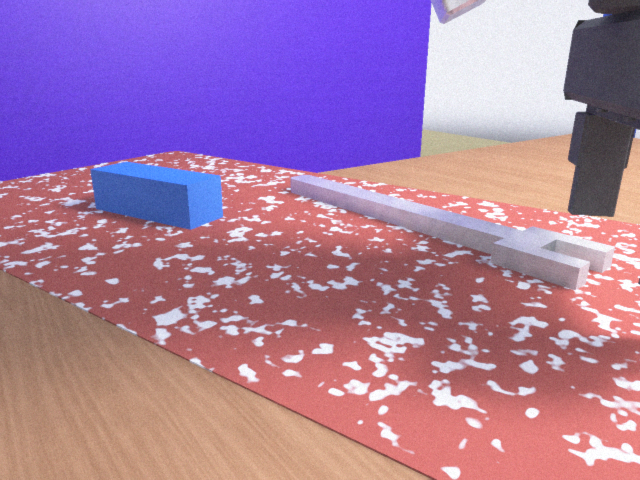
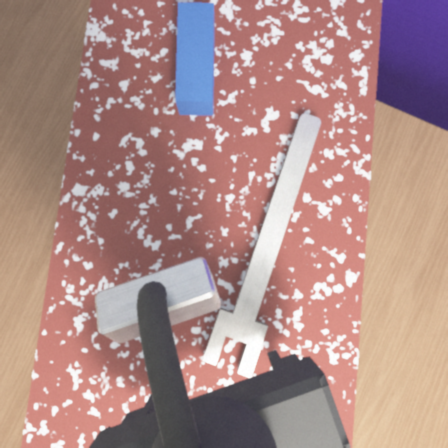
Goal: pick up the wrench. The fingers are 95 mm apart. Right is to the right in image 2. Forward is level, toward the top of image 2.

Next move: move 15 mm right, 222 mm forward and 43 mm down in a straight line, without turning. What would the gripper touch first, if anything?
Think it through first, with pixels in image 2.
Path of the gripper's tip: (217, 385) to (233, 144)
Height above the table: 23 mm to -20 mm
After 64 mm, a finger hits the wrench at (269, 277).
Answer: The wrench
